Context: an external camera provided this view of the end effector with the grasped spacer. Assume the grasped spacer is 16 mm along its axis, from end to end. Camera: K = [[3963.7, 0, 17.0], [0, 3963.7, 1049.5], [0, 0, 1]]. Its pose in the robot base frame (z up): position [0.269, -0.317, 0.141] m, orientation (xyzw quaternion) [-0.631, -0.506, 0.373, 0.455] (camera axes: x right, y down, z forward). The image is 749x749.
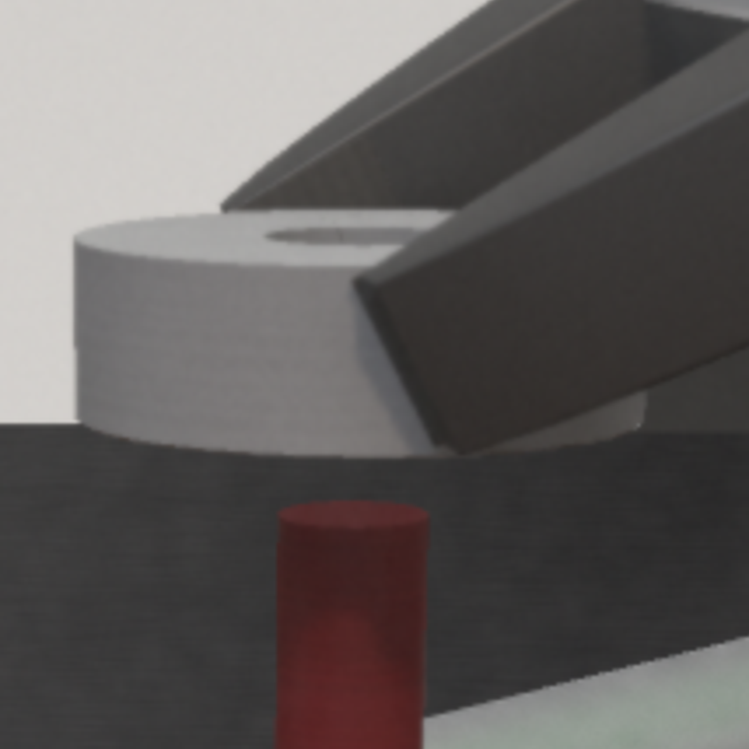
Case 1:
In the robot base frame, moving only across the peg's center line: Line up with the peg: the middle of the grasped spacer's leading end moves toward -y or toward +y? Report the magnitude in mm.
-y, 0.5 mm
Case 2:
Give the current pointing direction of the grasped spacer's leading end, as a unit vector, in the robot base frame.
[0.01, -0.01, -1.00]
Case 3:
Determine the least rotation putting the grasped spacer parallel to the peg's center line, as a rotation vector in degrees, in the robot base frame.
[0, 1, 0]
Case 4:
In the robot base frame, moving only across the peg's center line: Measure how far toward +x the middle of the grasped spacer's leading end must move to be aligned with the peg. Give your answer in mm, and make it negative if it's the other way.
0.7
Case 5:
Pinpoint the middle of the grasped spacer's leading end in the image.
(357, 416)
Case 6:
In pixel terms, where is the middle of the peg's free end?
(353, 514)
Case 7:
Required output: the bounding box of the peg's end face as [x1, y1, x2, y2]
[277, 500, 428, 527]
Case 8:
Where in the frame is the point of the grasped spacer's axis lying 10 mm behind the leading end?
(359, 303)
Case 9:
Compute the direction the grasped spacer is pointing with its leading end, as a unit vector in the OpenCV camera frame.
[0.01, 0.96, 0.29]
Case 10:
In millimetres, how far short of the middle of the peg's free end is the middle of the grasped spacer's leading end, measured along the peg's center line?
8.7 mm
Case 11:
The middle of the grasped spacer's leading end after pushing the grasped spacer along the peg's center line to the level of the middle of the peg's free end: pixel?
(356, 512)
